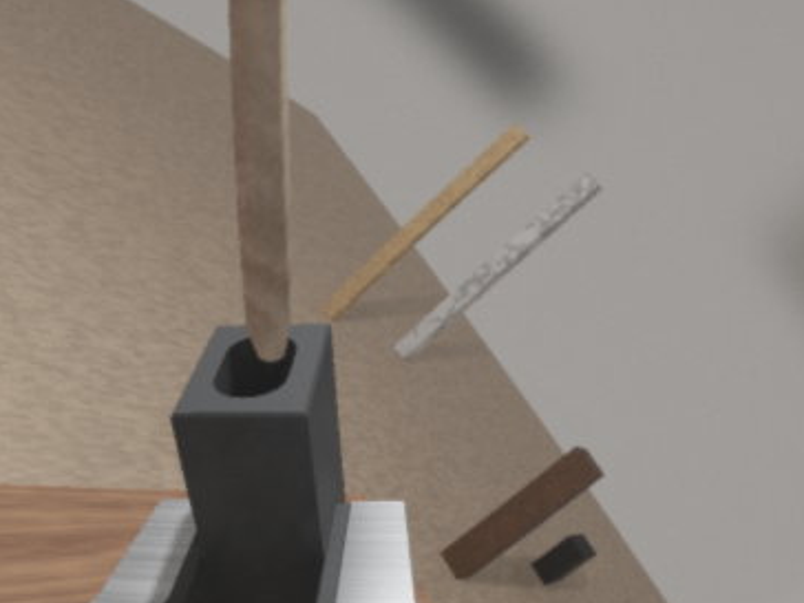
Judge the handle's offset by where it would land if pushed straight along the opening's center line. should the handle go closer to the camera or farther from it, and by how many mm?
farther from the camera, 14.1 mm
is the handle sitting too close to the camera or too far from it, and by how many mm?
too close to the camera, 14.1 mm
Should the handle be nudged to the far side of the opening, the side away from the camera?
Yes
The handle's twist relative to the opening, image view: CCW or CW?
CCW
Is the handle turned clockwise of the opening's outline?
No.
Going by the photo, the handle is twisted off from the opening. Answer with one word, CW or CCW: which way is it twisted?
CCW
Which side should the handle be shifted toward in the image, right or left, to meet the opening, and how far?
Left, 2.1 mm
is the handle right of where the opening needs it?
yes
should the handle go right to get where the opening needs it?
no
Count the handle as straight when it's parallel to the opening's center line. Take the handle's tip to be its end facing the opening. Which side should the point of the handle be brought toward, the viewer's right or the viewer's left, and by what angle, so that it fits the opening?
The viewer's right, 2°
